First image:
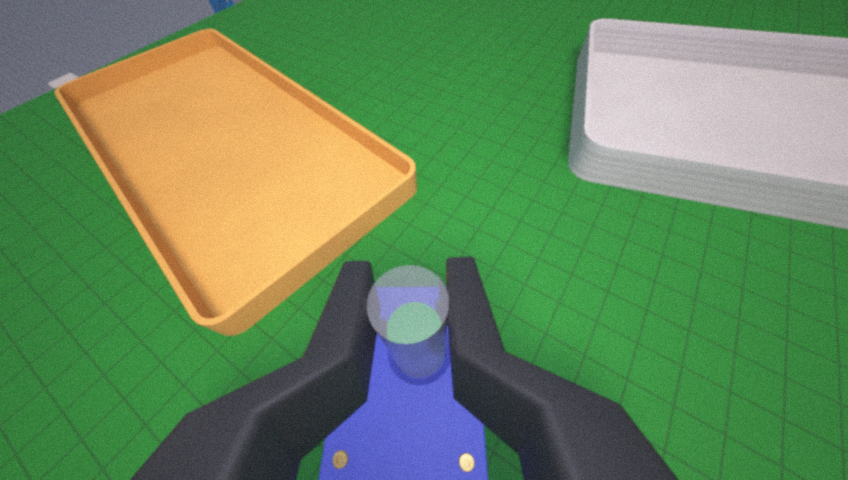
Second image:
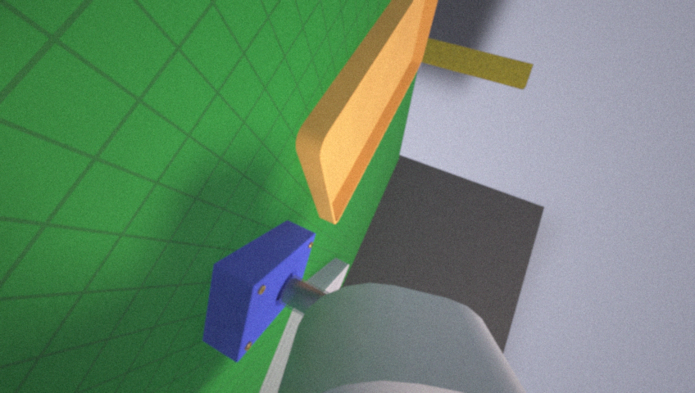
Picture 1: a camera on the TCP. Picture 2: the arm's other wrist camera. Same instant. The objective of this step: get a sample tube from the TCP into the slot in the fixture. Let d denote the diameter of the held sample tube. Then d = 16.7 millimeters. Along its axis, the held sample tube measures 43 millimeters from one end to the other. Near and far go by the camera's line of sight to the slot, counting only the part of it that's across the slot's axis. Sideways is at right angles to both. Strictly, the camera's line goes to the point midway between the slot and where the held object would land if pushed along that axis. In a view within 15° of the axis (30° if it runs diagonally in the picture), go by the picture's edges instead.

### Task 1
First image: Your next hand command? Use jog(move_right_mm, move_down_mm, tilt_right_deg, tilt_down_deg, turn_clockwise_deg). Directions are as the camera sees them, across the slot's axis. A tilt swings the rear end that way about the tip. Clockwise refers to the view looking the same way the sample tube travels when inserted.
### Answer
jog(0.0, -0.3, 0, 0, 0)
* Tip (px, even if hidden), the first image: (419,350)
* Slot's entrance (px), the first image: (419,349)
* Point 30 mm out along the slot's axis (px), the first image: (412,321)
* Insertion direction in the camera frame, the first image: [0.04, 0.54, 0.84]
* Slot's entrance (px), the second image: (286,287)
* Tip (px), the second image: (286,288)
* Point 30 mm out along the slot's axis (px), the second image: (334,313)
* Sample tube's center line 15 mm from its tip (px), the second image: (309,300)
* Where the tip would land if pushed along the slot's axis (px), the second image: (286,288)
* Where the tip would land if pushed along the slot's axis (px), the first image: (419,350)
